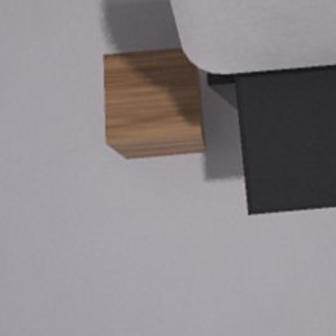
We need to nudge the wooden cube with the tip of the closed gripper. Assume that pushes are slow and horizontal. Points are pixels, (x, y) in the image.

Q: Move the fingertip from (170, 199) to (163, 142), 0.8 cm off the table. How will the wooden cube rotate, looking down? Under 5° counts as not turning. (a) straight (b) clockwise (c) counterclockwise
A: a
